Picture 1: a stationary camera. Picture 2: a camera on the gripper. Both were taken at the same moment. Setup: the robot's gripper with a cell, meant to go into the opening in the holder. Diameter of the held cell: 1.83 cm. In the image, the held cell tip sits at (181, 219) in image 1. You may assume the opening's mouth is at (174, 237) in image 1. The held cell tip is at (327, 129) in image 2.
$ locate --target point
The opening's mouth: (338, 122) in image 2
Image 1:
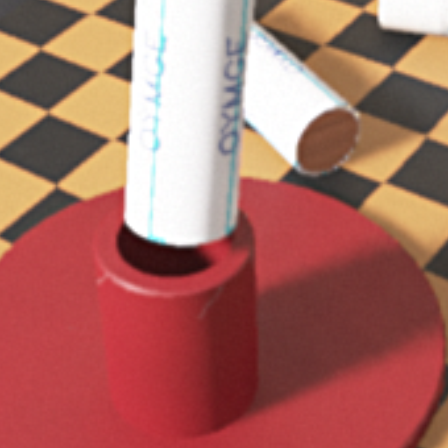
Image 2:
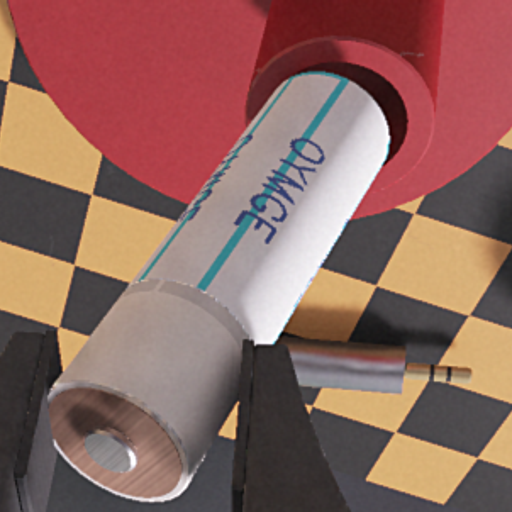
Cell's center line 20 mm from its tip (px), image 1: (188, 109)
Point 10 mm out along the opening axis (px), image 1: (171, 191)
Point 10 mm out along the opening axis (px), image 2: (330, 164)
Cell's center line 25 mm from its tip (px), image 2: (258, 231)
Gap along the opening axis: 3.2 mm
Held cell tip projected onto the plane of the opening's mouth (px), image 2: (330, 116)
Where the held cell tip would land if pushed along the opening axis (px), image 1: (182, 234)
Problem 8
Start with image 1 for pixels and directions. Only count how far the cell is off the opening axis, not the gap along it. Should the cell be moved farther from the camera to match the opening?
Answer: No
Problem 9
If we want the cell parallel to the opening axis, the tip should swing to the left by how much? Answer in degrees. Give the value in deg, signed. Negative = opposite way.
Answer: -7
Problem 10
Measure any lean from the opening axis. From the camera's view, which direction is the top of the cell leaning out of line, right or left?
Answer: Right
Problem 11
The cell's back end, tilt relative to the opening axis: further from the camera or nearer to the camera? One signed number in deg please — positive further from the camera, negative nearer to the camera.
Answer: 13
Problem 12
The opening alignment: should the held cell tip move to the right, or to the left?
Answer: Left
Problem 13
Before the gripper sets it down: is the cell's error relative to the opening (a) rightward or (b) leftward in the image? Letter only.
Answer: a
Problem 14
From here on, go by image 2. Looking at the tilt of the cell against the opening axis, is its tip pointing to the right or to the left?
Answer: Right
